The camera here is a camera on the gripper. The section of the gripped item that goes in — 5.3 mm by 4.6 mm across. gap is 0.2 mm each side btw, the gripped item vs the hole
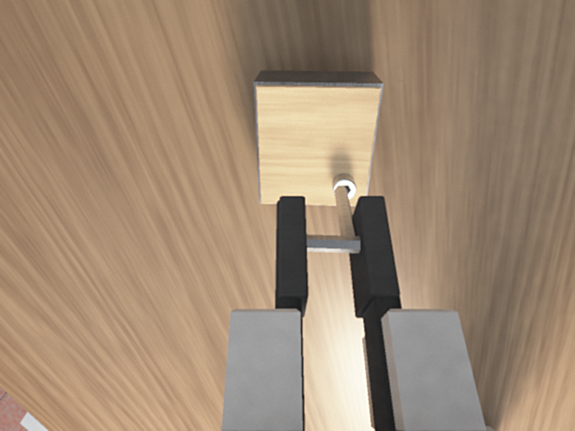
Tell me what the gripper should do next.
Swing the gripped item's tail end 3° to the far side, pivoting on its leading end. Move the gripped item 1.7 mm right and 10.7 mm to the far side. Then slide it straight in.
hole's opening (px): (344, 190)
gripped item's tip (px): (340, 190)
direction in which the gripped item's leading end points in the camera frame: [0.06, -0.50, 0.87]
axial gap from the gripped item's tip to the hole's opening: 18.8 mm
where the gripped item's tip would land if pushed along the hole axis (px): (337, 170)
